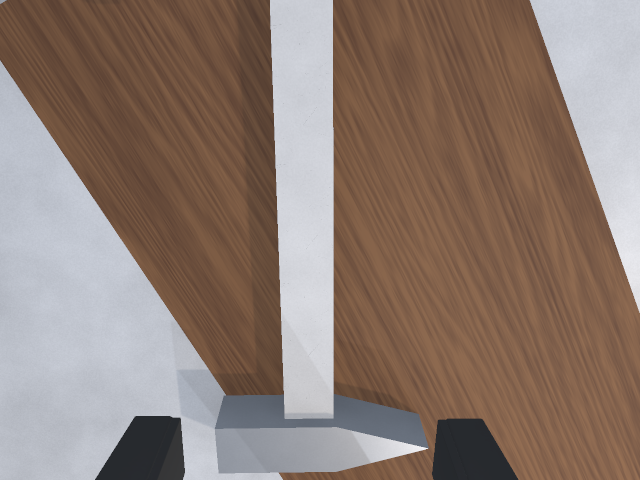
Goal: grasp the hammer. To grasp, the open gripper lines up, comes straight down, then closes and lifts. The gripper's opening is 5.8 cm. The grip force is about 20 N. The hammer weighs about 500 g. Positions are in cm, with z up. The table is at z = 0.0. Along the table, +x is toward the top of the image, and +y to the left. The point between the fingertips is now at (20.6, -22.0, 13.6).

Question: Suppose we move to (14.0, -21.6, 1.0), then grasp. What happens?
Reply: It's held firmly, and lifts cleanly.

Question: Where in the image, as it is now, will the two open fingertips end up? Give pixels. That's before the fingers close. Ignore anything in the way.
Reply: (245, 378) and (362, 379)

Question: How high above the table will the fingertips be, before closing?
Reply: 1.0 cm
